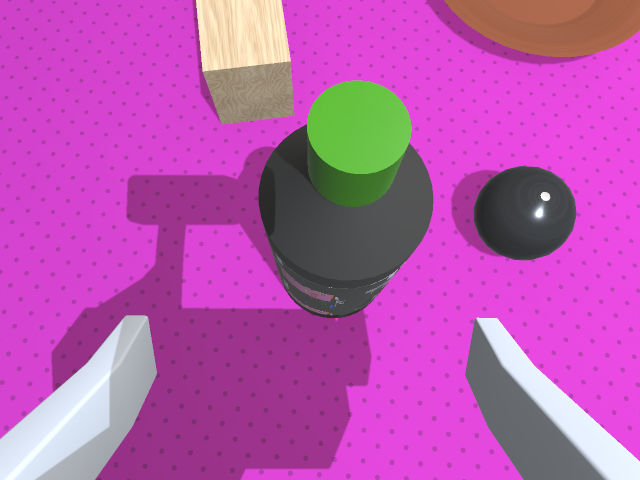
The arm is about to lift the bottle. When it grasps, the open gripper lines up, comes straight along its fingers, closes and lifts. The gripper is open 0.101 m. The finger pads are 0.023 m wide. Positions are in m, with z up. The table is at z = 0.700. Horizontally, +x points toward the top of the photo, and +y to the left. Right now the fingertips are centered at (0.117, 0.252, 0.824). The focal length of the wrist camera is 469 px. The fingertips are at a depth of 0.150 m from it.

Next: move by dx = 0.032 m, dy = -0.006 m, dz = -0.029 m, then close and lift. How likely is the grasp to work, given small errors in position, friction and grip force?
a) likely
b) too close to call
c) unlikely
b

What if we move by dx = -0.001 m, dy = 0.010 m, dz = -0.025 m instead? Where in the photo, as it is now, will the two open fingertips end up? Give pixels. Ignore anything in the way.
(146, 351) and (420, 353)

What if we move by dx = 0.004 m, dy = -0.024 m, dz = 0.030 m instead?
(211, 324) and (597, 326)

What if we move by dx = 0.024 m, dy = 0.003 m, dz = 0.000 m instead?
(151, 271) and (454, 273)

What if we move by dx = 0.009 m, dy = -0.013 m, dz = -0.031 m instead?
(215, 325) and (475, 327)

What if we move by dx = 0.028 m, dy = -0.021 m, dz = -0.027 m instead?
(235, 276) and (493, 278)

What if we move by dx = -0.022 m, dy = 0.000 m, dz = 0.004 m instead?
(140, 421) and (480, 422)

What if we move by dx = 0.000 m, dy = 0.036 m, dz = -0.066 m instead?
(119, 354) and (343, 355)

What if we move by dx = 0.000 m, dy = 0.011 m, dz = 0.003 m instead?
(115, 345) and (438, 347)
